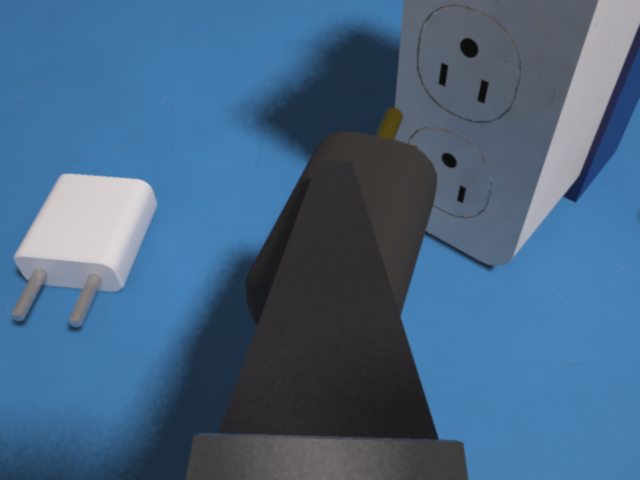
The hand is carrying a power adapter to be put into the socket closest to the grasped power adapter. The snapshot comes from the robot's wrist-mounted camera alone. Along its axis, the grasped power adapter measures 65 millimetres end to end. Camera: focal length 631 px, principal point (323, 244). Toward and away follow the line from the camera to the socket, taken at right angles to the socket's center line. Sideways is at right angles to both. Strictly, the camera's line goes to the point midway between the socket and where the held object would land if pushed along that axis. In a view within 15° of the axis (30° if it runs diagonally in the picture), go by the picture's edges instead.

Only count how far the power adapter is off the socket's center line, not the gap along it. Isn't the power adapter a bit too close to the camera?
No
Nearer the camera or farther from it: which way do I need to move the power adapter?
Nearer the camera.
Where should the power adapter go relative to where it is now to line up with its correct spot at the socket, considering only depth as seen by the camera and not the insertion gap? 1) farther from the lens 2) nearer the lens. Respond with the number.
2
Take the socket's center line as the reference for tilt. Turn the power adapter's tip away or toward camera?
toward
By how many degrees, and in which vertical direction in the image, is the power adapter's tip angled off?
15.7° up
